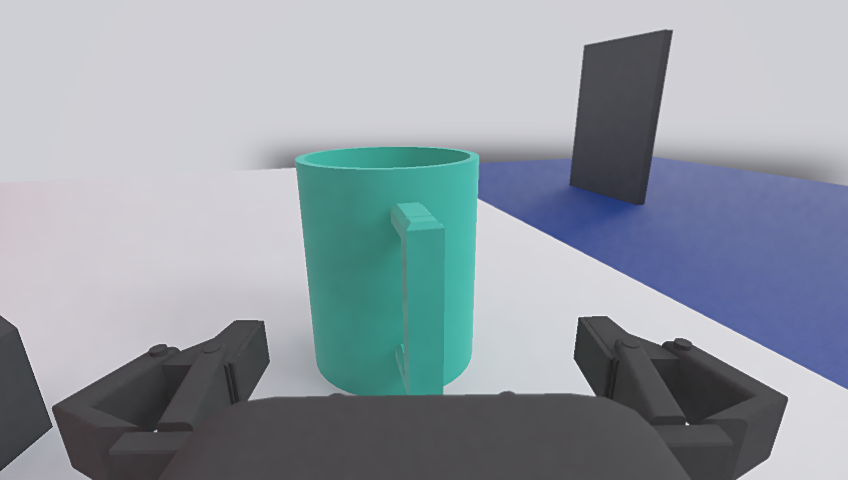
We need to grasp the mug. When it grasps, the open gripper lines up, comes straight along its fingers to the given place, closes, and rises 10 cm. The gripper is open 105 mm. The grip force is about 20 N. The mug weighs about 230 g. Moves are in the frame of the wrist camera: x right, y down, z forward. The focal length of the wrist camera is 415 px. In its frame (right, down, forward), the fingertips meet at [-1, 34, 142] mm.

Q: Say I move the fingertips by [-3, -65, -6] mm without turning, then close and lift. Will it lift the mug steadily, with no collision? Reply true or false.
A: false

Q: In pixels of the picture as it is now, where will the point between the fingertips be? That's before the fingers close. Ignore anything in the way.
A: [411, 145]

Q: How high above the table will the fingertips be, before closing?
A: 105 mm
